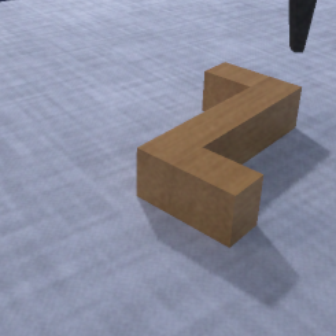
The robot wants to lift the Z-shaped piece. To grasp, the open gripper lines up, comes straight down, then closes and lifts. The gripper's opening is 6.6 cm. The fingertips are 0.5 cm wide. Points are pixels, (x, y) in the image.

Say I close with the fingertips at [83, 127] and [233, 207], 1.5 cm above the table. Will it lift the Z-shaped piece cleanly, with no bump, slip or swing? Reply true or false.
false
